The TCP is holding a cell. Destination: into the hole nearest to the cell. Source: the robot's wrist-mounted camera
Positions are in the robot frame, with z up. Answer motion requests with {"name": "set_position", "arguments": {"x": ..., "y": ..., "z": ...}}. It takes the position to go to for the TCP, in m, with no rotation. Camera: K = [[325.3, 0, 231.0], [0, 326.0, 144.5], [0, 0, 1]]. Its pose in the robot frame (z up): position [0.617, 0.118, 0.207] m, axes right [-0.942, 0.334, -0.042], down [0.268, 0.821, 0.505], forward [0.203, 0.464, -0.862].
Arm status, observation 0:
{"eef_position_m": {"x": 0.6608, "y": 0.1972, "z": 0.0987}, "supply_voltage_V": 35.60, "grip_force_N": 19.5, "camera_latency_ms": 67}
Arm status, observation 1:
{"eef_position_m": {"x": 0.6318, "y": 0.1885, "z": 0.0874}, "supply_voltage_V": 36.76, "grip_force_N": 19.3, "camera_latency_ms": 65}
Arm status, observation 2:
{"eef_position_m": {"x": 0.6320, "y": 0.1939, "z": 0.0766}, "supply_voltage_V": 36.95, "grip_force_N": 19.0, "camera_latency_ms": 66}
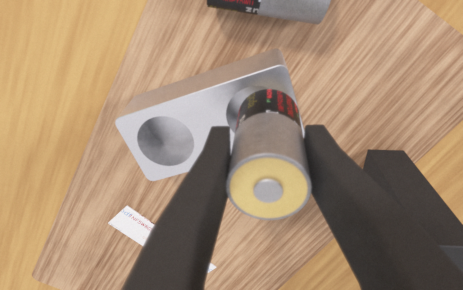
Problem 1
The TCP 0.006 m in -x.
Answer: {"name": "set_position", "arguments": {"x": 0.6260, "y": 0.1939, "z": 0.0766}}

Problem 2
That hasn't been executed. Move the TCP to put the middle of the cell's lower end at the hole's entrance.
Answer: {"name": "set_position", "arguments": {"x": 0.6390, "y": 0.1951, "z": 0.0665}}

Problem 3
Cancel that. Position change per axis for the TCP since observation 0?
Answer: {"x": -0.0288, "y": -0.0033, "z": -0.0221}
